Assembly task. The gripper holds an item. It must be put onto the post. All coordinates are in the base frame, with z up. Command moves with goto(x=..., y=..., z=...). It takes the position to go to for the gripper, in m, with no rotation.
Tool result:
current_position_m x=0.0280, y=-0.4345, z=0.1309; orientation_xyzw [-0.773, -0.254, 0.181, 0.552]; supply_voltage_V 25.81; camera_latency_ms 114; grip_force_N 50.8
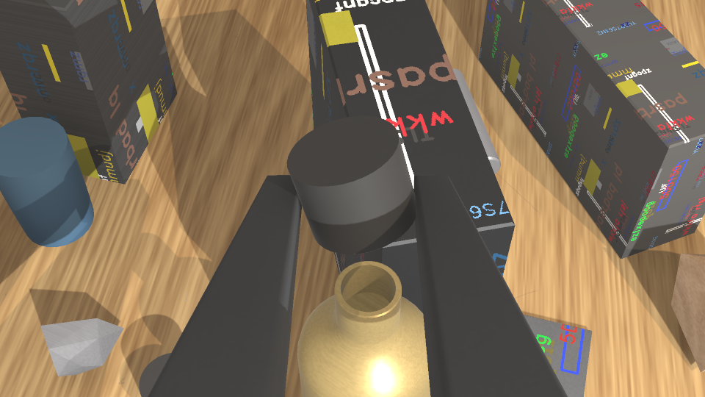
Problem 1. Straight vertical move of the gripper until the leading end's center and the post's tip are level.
goto(x=0.0280, y=-0.4345, z=0.1105)
